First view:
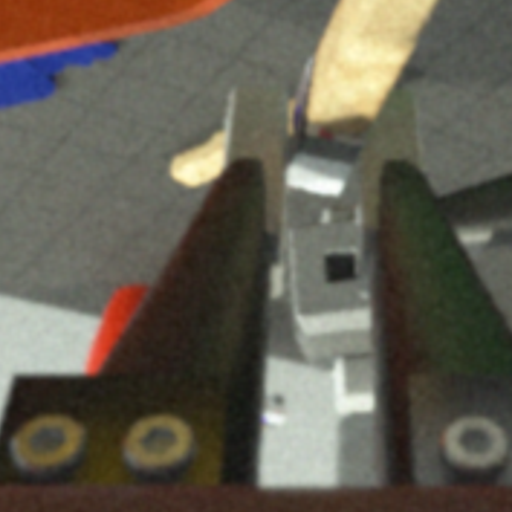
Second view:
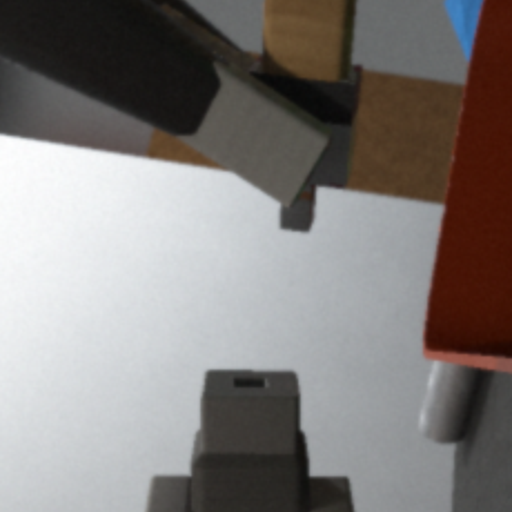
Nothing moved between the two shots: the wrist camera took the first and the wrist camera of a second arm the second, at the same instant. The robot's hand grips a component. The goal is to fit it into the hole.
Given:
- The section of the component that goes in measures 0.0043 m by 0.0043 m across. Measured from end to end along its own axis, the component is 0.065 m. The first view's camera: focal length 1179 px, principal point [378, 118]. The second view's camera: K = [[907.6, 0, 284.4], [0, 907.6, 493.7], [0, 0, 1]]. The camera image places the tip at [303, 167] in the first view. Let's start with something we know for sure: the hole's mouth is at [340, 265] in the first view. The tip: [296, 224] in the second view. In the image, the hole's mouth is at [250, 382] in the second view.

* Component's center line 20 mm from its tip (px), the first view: [340, 92]
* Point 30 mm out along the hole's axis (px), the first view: [314, 188]
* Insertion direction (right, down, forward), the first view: [0.08, 0.42, 0.90]
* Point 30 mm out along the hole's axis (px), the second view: [251, 164]
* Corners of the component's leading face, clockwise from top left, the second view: [284, 215], [314, 219], [309, 233], [278, 229]
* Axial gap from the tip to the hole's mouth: 22 mm
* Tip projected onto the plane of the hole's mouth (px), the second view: [293, 379]
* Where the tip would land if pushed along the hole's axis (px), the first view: [323, 226]
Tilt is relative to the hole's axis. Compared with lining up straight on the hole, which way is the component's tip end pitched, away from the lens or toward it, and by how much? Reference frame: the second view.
Away from the lens, 20.1°
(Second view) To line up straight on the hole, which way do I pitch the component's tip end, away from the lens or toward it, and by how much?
Toward the lens, 20.1°
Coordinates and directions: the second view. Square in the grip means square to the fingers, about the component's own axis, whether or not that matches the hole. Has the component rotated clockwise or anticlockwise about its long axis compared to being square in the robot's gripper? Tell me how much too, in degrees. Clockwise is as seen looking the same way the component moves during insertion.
6.3 deg clockwise
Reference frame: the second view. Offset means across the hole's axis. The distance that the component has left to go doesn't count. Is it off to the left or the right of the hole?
right
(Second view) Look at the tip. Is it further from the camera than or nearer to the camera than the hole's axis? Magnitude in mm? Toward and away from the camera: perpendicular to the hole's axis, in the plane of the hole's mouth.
2 mm further
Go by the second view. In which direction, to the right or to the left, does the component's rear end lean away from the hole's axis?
Right
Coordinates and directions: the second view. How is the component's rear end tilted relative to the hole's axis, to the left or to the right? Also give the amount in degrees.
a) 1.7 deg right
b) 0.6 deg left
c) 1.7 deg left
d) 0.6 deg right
a
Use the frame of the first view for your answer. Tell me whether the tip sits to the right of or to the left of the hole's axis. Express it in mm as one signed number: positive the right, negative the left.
0
